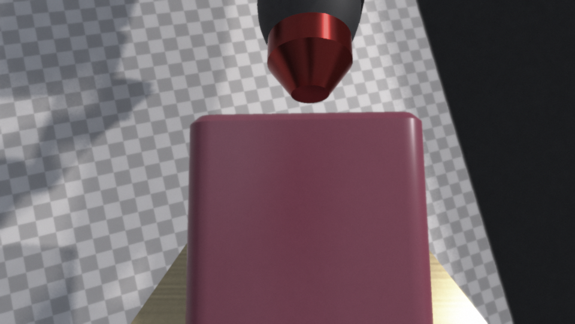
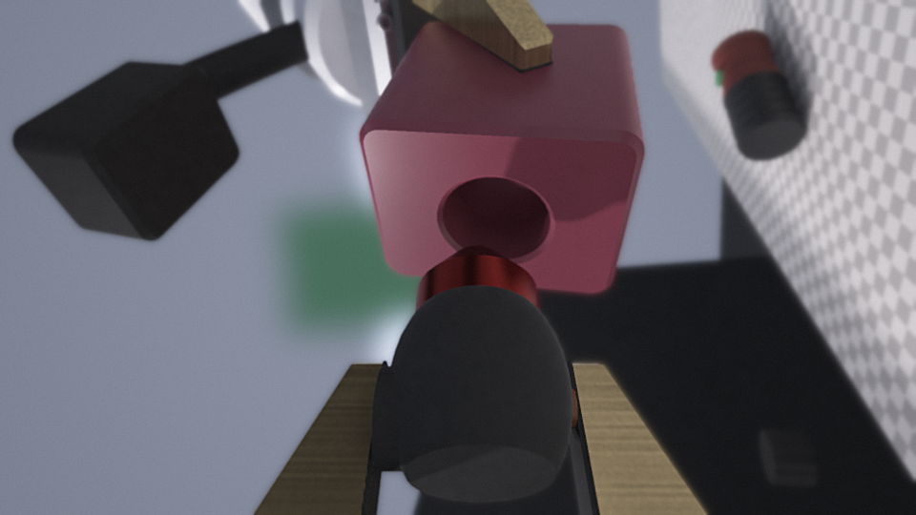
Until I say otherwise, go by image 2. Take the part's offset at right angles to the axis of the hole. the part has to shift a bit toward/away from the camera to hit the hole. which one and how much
toward, 1.4 mm
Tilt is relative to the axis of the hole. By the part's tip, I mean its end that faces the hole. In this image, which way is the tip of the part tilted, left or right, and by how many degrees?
Left, 10 degrees
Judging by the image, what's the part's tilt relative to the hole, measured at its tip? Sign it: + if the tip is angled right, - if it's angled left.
-10°
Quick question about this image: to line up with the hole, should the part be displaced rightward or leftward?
It should be displaced rightward.
